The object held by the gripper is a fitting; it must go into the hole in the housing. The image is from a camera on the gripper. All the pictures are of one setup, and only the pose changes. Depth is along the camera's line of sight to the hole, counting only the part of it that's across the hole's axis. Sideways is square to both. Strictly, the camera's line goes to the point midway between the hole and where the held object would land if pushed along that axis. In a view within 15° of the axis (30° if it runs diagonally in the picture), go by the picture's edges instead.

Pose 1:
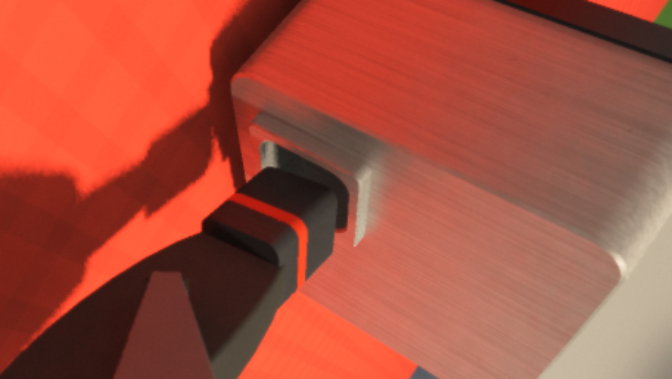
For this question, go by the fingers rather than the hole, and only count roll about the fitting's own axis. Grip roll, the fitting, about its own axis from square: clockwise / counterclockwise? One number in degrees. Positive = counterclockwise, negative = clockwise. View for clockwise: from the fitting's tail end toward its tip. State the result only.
8.3
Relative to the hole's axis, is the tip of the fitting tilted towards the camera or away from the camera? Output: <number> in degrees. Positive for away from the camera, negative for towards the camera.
17.7
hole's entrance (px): (303, 188)

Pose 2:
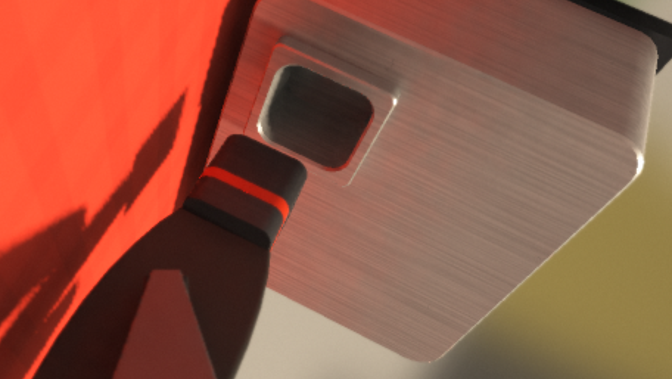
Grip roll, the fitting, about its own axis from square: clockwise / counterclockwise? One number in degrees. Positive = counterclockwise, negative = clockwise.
-10.1
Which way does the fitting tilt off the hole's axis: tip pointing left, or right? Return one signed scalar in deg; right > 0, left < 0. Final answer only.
0.0
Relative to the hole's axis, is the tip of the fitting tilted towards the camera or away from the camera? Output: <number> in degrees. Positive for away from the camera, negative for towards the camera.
0.0
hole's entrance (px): (312, 120)

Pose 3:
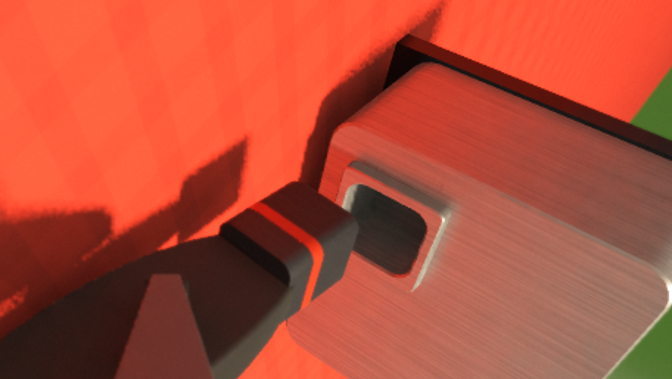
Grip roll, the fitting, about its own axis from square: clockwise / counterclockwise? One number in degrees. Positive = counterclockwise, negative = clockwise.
0.2
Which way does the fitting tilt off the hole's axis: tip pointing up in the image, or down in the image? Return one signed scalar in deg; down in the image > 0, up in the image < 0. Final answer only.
5.8
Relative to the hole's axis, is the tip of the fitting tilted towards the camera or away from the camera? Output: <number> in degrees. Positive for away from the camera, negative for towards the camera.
0.0
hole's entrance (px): (378, 231)

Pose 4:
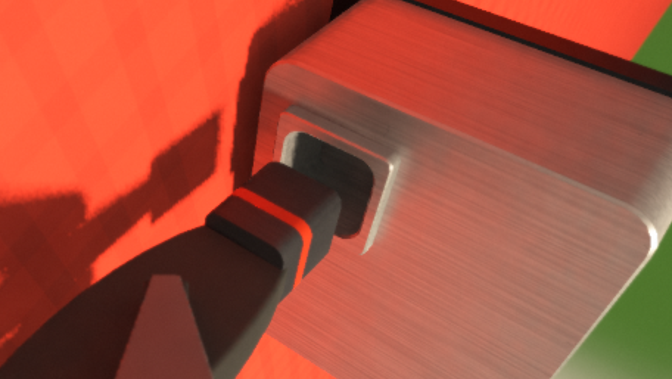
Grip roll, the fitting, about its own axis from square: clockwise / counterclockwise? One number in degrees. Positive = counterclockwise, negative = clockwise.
0.0
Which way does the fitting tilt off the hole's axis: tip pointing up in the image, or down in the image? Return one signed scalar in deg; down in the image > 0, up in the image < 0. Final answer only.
0.0
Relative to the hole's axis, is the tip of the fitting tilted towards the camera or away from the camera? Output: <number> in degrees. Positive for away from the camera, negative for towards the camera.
0.0
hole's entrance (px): (322, 186)

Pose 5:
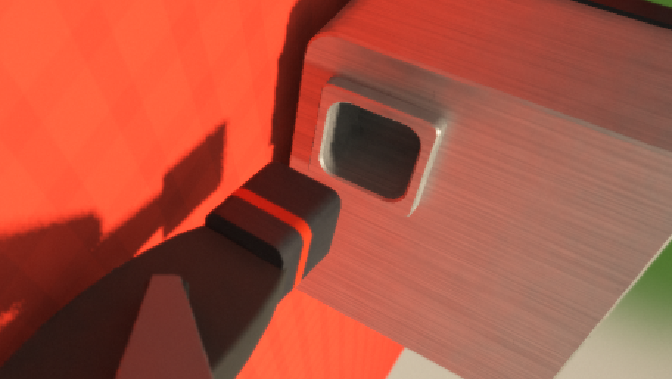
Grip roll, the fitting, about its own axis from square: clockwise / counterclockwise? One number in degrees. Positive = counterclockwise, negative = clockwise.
0.0
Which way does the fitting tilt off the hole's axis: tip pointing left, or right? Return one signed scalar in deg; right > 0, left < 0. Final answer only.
4.7
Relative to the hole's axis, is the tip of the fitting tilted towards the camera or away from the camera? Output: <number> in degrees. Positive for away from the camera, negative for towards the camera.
3.4
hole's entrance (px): (367, 153)

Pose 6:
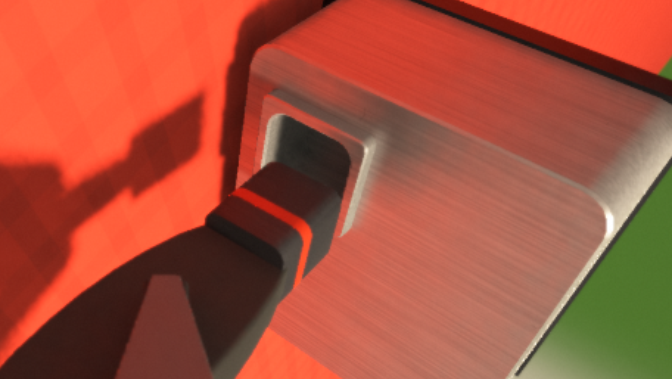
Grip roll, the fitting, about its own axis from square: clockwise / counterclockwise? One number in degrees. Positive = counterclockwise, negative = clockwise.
0.0
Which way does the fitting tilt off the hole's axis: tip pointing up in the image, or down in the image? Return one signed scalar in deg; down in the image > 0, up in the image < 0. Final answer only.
-2.6
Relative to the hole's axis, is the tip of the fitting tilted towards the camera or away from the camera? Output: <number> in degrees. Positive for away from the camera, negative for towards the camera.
0.9
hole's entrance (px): (302, 168)
